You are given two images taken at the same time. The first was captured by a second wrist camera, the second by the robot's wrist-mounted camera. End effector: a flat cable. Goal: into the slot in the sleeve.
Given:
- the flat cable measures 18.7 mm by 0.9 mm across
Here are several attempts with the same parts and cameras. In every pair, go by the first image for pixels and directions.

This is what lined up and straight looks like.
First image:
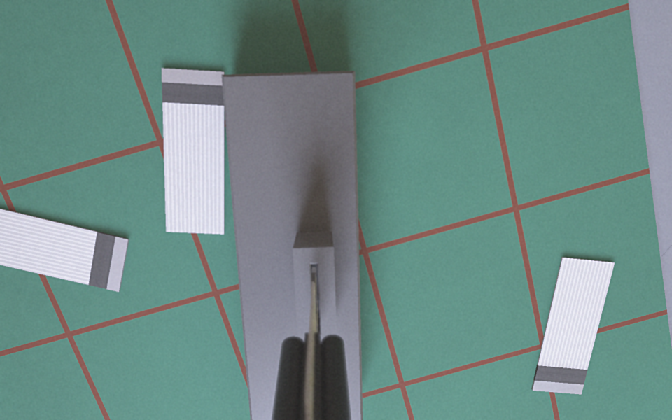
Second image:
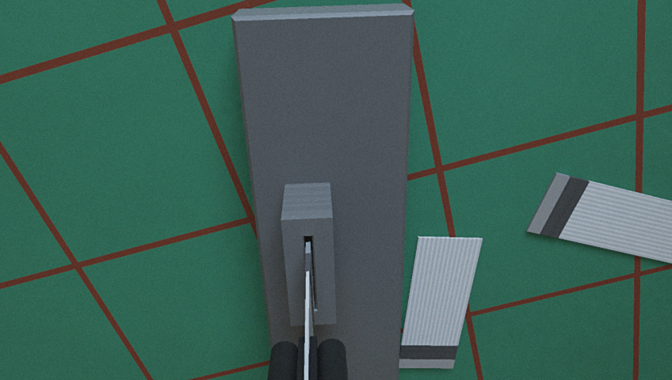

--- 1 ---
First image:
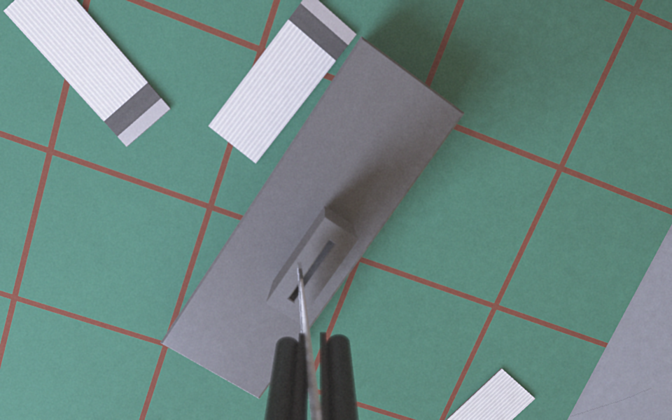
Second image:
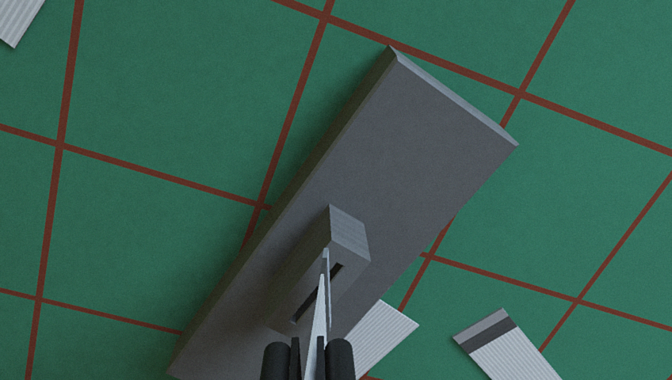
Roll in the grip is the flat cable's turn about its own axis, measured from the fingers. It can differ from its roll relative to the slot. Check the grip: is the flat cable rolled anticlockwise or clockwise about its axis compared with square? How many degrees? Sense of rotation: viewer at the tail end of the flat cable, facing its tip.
0°
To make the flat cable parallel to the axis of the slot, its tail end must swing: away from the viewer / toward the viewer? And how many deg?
Toward, 3°
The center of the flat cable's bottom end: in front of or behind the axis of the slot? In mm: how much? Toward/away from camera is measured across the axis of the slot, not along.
Behind, 5.5 mm
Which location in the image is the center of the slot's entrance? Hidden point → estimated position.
(311, 271)
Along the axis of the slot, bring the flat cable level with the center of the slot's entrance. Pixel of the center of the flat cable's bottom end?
(301, 290)
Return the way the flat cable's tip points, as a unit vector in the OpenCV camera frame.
[-0.14, -0.26, 0.96]

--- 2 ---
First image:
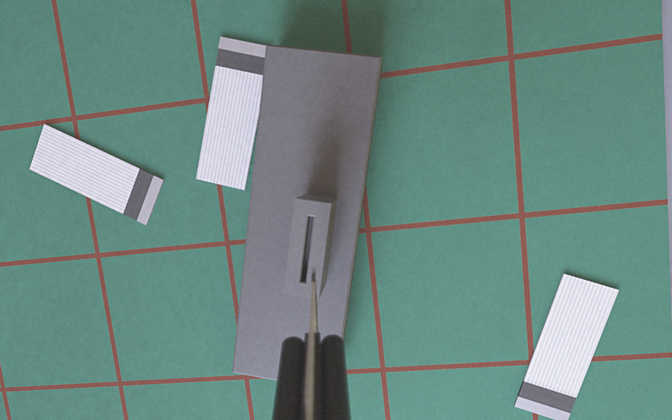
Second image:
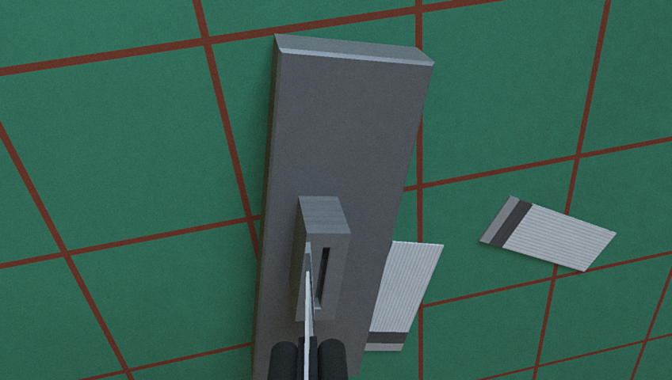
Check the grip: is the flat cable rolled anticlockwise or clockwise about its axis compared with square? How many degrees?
0°
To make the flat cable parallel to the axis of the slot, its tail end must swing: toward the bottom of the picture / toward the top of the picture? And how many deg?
Up, 5°
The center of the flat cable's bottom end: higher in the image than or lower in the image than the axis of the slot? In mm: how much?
Lower, 11.2 mm
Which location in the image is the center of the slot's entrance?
(306, 249)
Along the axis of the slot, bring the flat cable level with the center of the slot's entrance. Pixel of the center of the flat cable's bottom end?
(321, 288)
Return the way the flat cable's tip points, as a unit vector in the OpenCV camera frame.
[-0.04, -0.19, 0.98]
